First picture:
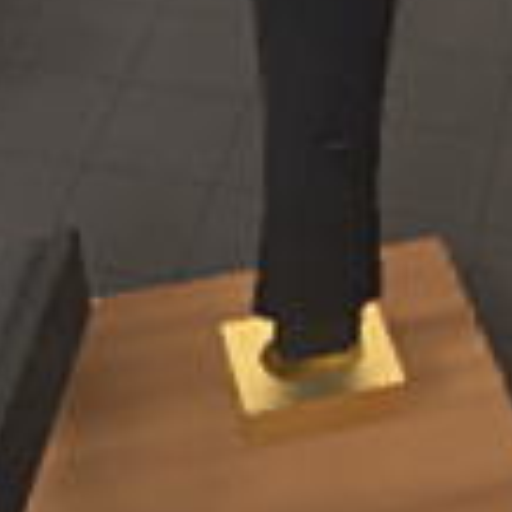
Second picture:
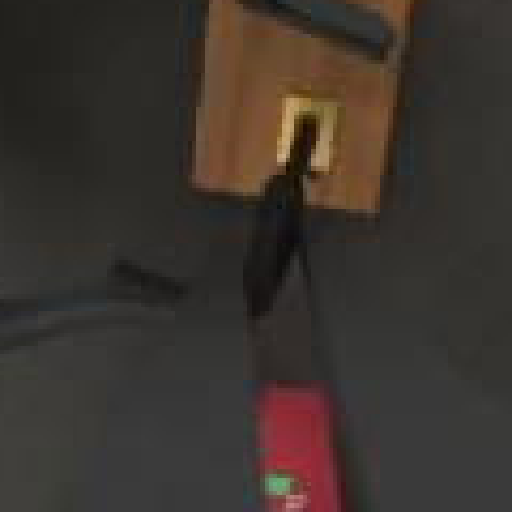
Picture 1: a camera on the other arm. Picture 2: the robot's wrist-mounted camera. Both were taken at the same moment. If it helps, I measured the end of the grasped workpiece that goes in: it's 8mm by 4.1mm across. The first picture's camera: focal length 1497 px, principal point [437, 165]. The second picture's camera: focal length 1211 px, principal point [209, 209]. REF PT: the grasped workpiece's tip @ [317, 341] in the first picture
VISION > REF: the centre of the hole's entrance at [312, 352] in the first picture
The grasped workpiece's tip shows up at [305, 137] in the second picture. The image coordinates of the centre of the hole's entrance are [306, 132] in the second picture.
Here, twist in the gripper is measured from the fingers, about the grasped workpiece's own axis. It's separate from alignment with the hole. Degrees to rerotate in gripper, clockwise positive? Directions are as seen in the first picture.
-7°

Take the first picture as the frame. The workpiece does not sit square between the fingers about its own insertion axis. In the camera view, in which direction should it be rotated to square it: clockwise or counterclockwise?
Counterclockwise

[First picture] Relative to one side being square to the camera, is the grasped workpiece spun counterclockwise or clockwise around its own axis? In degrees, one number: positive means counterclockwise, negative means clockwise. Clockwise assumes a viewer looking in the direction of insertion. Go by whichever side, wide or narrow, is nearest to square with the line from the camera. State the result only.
+16

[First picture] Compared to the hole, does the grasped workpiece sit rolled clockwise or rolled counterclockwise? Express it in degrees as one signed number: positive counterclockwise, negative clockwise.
0
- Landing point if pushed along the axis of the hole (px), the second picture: [306, 135]
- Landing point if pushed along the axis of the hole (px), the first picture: [317, 351]
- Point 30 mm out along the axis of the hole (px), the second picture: [290, 185]

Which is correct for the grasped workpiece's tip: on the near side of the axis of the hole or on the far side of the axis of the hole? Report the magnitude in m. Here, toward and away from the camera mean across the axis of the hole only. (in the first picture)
0.000 m
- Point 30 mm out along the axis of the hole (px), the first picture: [316, 96]
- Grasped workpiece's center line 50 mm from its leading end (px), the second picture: [274, 234]
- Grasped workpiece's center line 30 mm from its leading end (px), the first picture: [324, 81]
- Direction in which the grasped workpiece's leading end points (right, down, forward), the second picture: [0.17, -0.37, 0.91]
